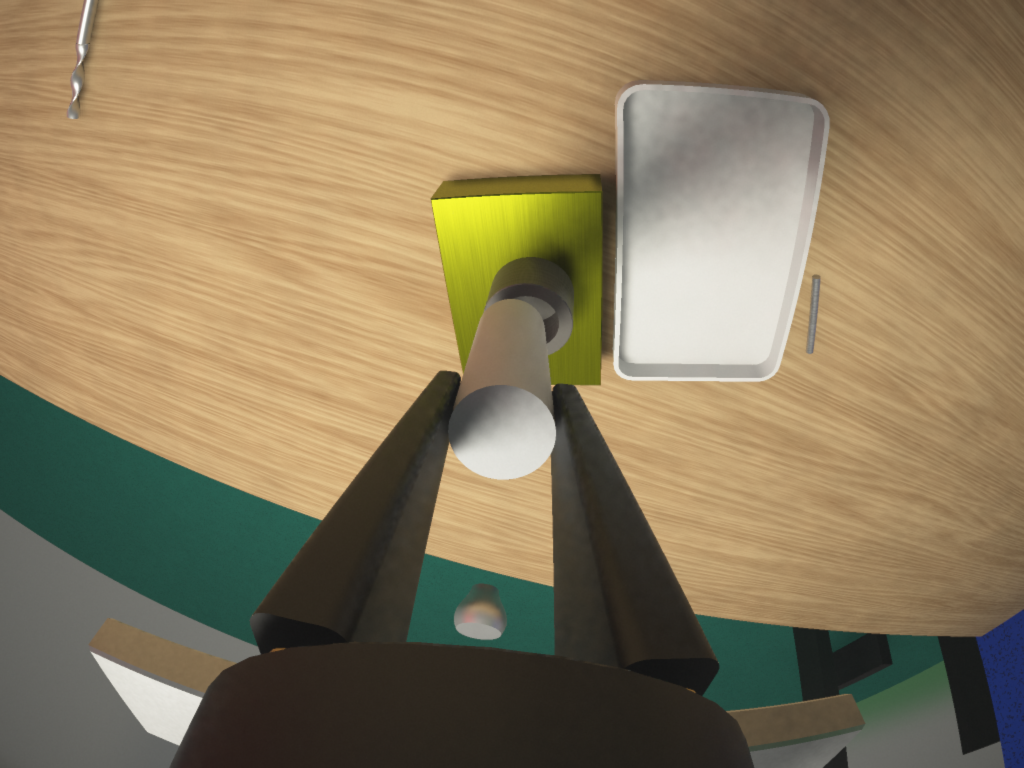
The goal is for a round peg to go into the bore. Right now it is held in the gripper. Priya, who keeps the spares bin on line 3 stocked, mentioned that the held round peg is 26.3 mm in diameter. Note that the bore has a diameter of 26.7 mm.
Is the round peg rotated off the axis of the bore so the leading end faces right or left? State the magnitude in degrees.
Left, 2°
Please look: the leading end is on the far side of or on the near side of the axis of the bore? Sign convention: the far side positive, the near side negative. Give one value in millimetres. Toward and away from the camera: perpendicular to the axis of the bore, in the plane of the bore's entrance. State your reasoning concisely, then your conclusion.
Leading end at (511, 331), bore at (527, 323)
Gap along the axis ≈ 15.9 mm
Pushed straight in, it lands at (515, 309)
Its miss has a component of 11.1 px to the near side
Scale that way ≈ 1.97 px/mm
Offset = 11.1 / 1.97 = 5.6 mm
=> -5.6
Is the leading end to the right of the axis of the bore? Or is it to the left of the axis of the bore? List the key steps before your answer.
Leading end at (511, 331), bore at (527, 323)
Gap along the axis ≈ 15.9 mm
Pushed straight in, it lands at (515, 309)
Its miss has a component of 14.0 px left
Scale that way ≈ 2.38 px/mm
Offset = 14.0 / 2.38 = 5.9 mm
=> Left
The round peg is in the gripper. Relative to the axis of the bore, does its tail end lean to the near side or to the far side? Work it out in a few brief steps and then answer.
If it were straight, the round peg would be seen about 36° from end-on
It's seen about 17° from end-on
Its tail end leans 36 - 17 = 19° to the near side, so its leading end points to the far side
=> Near side
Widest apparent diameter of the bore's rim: 63 px
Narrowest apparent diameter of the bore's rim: 51 px
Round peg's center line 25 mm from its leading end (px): (509, 352)
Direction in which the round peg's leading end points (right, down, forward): [0.03, -0.39, 0.92]
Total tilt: 19°
